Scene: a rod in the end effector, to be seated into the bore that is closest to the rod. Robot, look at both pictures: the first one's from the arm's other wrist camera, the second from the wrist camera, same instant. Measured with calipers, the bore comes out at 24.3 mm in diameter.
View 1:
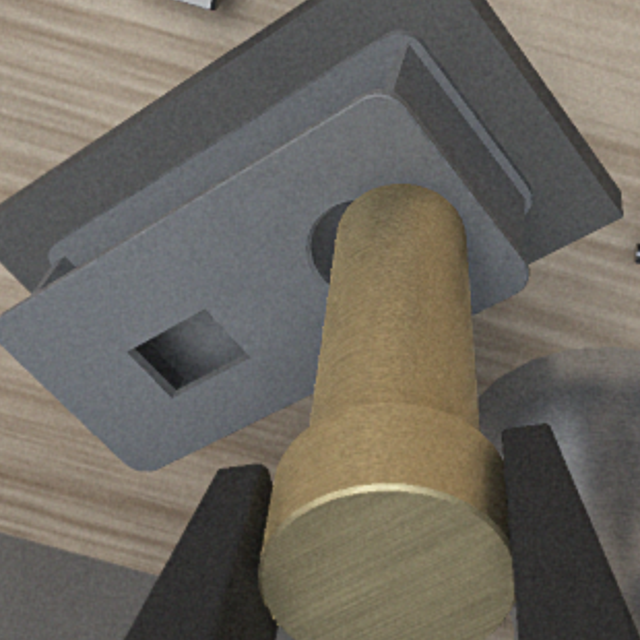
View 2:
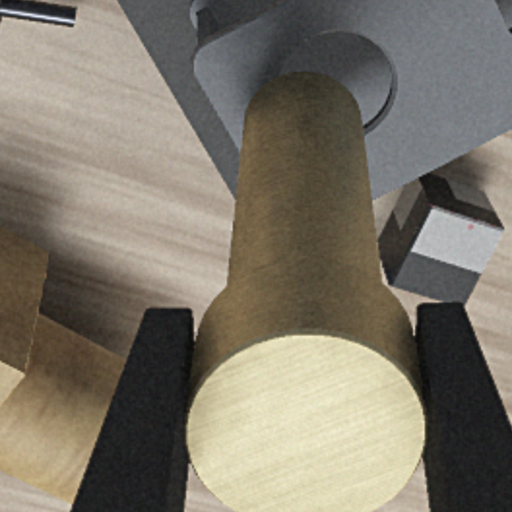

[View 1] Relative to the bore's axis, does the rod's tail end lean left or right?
Right
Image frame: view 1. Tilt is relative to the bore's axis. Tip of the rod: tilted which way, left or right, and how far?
6° to the left
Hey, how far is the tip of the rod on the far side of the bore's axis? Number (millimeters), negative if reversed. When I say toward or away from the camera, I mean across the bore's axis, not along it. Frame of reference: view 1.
-8.1
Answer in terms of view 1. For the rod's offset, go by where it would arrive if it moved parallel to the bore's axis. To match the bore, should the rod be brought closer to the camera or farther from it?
Farther
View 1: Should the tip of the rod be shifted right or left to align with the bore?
Left
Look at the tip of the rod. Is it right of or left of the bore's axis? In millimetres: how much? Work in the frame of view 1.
Right, 4.5 mm
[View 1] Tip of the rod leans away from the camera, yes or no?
Yes
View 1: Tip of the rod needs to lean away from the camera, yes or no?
No
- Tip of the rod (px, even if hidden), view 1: (401, 235)
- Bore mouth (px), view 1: (372, 256)
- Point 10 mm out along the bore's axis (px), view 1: (363, 287)
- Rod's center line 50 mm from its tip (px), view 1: (395, 421)
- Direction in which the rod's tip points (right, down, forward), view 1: [-0.01, -0.44, 0.90]
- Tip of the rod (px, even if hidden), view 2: (303, 121)
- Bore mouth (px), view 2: (336, 87)
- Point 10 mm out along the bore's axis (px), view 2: (344, 110)
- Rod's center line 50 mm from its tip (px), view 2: (304, 286)
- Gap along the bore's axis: 2.4 mm
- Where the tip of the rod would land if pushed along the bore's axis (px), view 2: (301, 115)
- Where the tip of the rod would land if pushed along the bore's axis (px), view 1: (403, 228)
